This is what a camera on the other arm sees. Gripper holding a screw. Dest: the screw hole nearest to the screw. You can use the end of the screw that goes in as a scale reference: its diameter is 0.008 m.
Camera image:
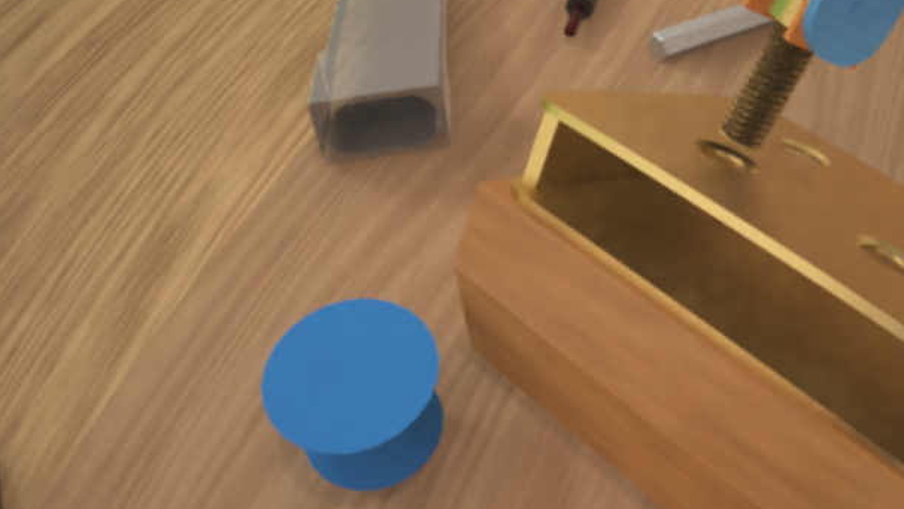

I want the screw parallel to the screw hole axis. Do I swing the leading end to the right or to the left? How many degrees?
right, 4.8°
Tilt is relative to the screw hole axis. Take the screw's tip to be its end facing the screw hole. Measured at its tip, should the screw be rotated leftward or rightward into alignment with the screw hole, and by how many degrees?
Rightward, 4.8°
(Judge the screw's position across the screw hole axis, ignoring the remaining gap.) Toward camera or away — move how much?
5.2 mm toward the camera.
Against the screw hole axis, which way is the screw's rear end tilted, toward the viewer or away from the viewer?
toward
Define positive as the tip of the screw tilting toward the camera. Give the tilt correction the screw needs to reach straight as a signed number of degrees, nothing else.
6.8
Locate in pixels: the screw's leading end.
[739, 139]
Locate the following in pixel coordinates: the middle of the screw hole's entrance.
[727, 155]
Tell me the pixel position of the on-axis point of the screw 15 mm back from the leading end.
[782, 62]
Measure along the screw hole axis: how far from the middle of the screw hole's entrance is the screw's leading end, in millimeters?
2.0 mm
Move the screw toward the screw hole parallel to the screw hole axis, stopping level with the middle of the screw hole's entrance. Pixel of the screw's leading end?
[734, 150]
